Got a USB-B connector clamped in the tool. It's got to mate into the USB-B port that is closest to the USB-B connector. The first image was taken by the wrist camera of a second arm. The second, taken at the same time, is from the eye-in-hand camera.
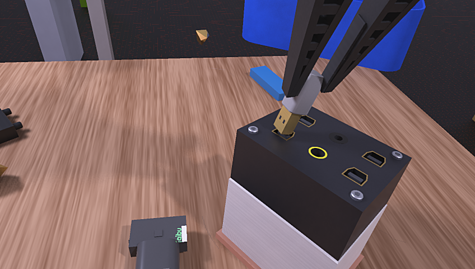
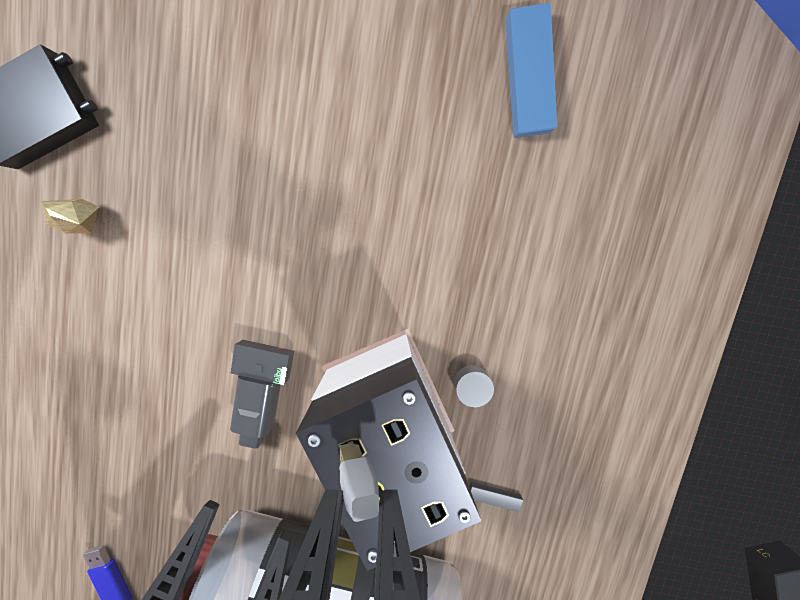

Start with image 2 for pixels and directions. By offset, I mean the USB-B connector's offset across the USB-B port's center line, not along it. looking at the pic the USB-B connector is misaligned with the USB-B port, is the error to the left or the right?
to the left
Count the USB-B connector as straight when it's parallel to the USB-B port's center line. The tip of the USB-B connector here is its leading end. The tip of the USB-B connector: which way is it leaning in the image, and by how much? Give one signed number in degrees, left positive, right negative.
15°
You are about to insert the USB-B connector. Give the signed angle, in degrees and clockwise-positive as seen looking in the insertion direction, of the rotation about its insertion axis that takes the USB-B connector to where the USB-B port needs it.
-23°
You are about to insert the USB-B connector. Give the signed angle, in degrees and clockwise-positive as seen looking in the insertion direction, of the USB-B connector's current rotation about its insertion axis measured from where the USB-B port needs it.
+23°
